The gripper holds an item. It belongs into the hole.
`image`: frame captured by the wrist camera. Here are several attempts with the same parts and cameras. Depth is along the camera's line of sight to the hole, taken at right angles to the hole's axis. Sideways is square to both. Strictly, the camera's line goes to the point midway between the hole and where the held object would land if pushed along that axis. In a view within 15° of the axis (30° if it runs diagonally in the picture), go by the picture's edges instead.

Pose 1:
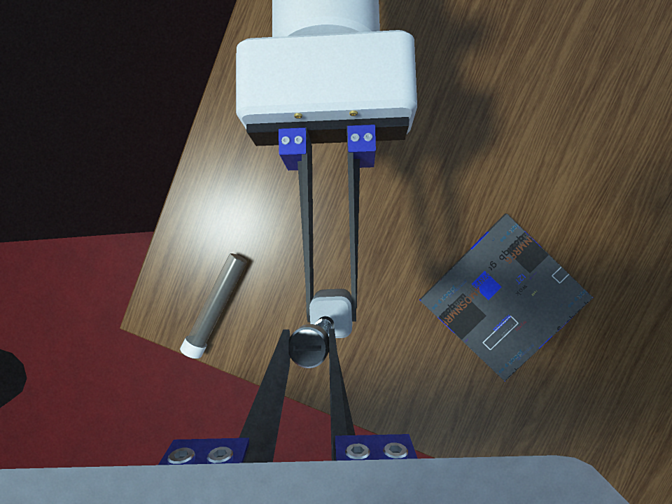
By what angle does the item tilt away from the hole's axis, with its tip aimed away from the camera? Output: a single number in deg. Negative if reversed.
2
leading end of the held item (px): [323, 327]
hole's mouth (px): [325, 324]
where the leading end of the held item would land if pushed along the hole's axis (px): [325, 321]

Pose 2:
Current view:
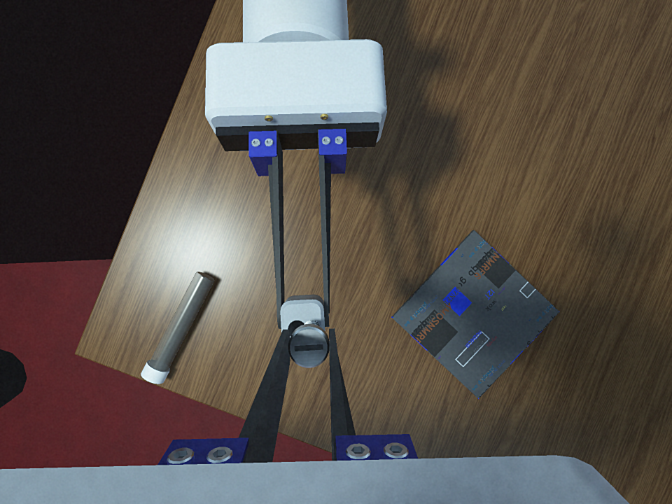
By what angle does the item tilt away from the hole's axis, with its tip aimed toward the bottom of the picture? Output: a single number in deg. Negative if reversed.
0
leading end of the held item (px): [311, 328]
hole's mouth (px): [297, 329]
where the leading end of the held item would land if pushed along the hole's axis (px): [312, 327]

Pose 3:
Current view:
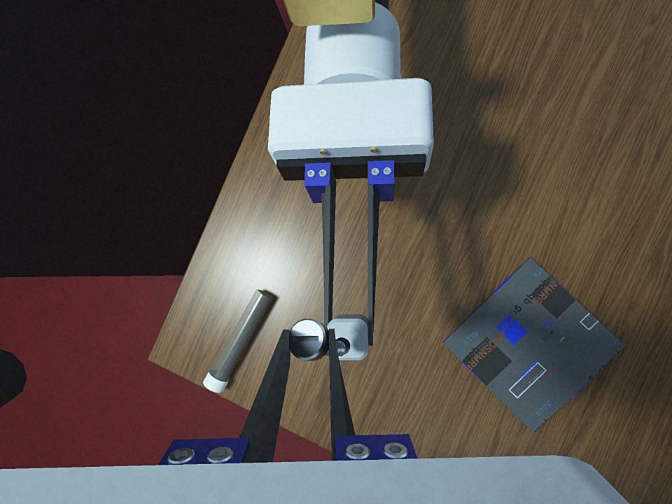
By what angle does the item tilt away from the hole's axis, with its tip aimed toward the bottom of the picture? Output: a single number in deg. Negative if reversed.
16
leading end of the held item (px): [337, 349]
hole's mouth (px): [341, 346]
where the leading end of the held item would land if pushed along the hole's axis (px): [341, 342]

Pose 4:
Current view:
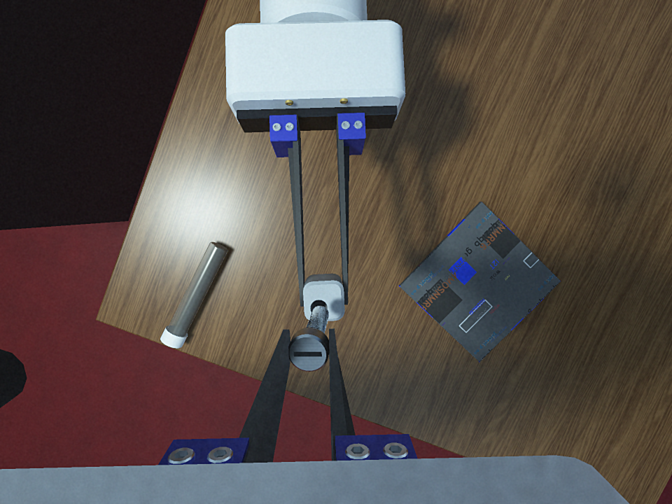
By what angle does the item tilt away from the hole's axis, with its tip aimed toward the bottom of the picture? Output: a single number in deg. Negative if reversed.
-9
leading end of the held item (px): [320, 313]
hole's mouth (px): [318, 308]
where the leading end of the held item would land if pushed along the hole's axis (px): [320, 305]

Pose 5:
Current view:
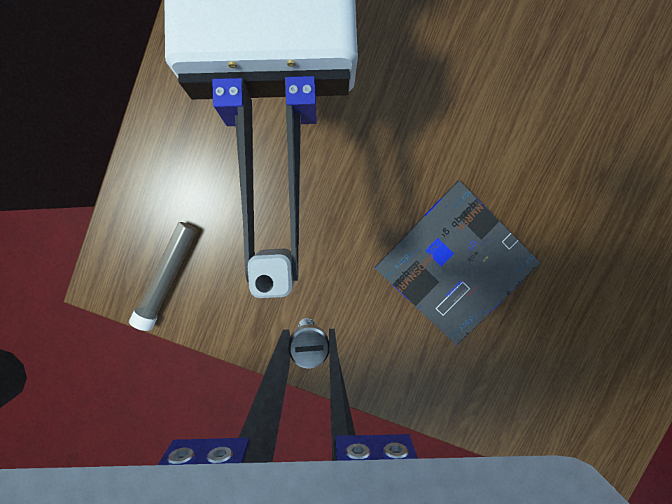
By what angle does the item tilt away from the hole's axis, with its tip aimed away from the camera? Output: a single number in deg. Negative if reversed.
7
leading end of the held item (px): [306, 326]
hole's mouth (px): [264, 283]
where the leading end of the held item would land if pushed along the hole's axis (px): [307, 320]

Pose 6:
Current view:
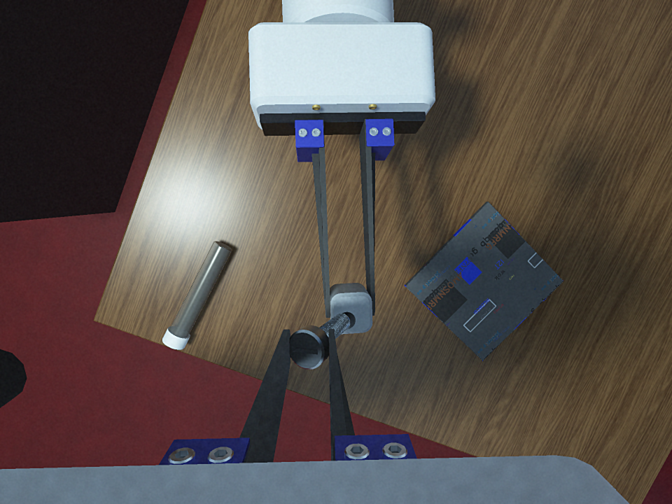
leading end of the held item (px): [342, 321]
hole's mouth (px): [346, 320]
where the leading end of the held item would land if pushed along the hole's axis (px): [340, 313]

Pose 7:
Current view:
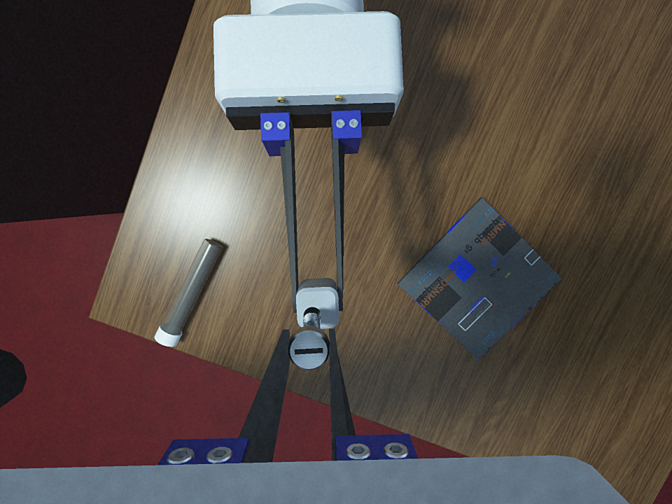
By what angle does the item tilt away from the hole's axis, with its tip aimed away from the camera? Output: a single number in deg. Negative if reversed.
0
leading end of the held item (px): [311, 320]
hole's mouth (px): [312, 315]
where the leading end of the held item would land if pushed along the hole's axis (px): [312, 315]

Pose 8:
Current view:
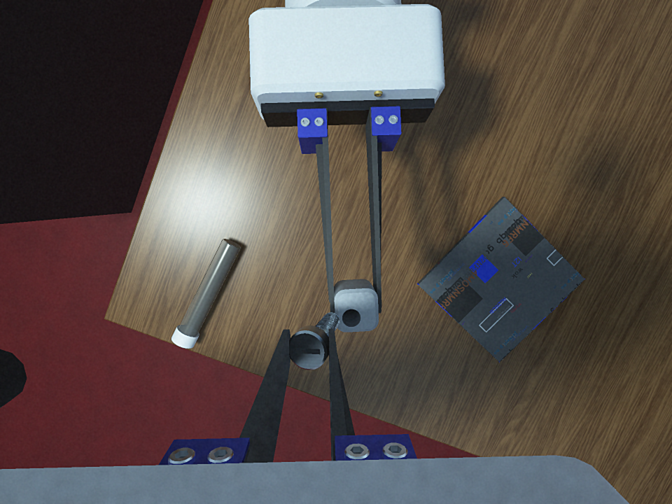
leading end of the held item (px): [331, 320]
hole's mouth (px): [351, 318]
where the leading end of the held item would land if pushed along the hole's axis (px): [331, 318]
